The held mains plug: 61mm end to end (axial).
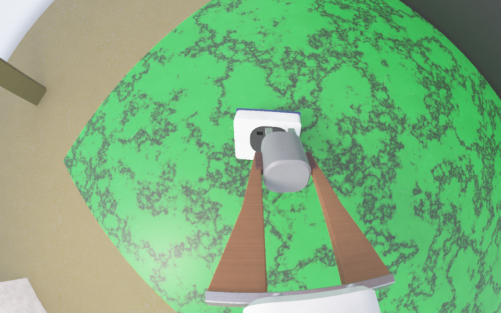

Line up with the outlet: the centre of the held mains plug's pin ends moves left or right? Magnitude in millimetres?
Left, 9.9 mm
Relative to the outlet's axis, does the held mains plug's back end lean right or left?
Right
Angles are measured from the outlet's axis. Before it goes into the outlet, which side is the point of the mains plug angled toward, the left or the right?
It's angled toward the left.
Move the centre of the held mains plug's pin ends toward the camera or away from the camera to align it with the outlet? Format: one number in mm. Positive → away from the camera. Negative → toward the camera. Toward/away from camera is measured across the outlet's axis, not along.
17.6
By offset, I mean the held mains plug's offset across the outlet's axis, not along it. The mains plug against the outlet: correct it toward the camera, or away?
away
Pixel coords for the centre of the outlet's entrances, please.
(269, 141)
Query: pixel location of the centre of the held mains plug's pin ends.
(279, 137)
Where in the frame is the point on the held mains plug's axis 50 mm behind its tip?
(285, 169)
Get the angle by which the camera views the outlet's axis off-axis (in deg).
36 degrees
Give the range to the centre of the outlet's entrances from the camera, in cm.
23.8 cm
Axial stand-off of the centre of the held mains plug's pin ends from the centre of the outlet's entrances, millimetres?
17.7 mm
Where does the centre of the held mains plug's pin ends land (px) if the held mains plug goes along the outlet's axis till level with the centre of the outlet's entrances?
(279, 128)
